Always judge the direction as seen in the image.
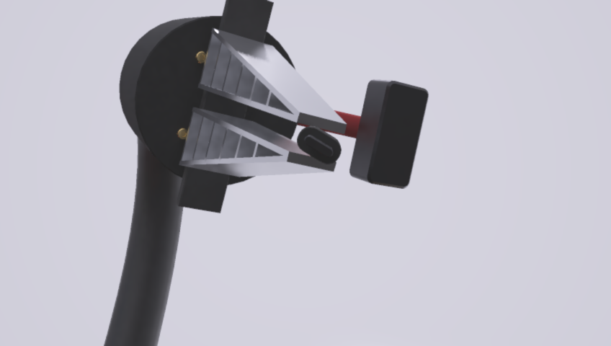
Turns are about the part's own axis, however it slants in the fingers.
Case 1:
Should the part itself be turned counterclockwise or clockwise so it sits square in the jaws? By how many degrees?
16 degrees counterclockwise
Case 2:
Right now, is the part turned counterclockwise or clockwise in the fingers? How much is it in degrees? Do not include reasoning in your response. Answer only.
16 degrees clockwise
